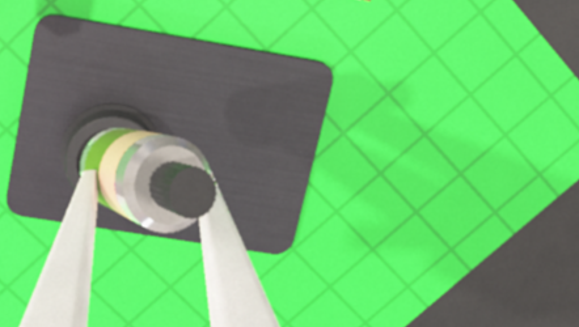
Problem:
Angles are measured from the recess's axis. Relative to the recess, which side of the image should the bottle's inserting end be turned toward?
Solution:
Right

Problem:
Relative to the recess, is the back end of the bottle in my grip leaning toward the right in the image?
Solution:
Yes

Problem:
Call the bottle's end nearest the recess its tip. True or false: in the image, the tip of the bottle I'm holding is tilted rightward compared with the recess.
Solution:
False

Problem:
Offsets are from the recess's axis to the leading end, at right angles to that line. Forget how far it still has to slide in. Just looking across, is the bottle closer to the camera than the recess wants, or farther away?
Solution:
closer

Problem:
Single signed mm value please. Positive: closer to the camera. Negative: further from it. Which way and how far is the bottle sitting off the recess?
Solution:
18.7

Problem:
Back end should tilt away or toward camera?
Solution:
away

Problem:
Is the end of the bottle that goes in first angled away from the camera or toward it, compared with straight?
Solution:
away

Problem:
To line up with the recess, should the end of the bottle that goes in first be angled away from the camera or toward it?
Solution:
toward
